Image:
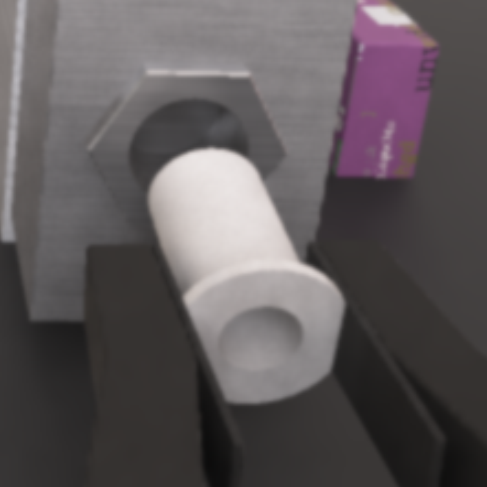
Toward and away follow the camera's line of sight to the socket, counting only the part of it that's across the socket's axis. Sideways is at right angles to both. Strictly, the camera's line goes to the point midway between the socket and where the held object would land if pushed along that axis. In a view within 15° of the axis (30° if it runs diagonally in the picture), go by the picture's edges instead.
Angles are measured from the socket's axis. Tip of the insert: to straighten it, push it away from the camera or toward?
Away
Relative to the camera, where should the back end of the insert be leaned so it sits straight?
Toward the camera
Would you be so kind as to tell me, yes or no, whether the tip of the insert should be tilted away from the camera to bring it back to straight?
Yes
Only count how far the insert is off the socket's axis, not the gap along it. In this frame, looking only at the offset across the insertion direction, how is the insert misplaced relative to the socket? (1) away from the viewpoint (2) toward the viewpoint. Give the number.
1
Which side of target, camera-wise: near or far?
Far.
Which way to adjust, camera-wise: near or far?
Near.
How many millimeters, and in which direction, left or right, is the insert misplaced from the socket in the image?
0.7 mm, left
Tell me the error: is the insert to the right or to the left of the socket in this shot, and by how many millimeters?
To the left, 0.7 millimeters
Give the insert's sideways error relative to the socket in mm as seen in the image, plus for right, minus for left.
-0.7 mm
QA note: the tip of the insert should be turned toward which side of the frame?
Left
